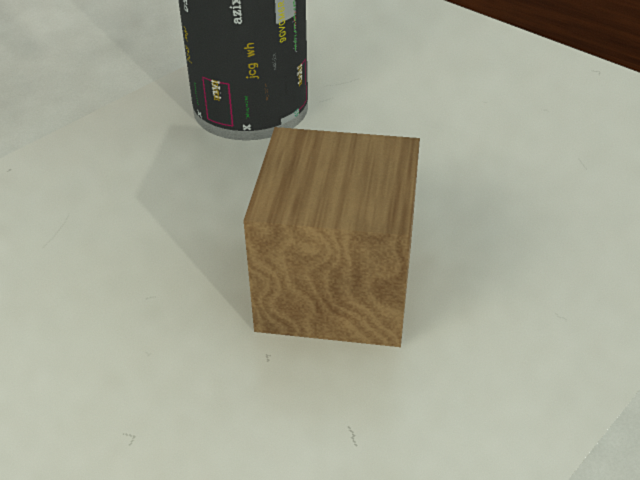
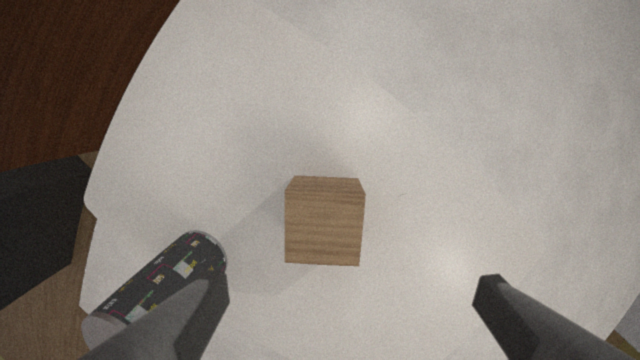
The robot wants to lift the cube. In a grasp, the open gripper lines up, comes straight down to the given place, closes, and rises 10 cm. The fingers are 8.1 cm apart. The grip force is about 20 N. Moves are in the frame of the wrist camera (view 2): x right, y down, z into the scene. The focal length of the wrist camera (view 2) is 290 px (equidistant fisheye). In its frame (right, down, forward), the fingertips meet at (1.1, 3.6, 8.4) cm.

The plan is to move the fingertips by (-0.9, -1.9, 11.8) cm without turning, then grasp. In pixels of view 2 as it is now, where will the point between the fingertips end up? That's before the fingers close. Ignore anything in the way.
(322, 203)

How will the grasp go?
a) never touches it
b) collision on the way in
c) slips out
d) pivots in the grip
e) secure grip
e

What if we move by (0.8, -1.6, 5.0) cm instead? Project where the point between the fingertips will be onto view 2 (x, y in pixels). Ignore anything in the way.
(361, 221)

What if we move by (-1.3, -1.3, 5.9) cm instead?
(316, 226)

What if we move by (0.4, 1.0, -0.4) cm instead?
(370, 329)

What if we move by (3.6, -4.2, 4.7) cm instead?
(420, 167)

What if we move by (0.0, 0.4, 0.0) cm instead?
(356, 309)

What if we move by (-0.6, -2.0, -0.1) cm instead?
(339, 232)

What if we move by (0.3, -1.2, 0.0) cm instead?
(369, 259)
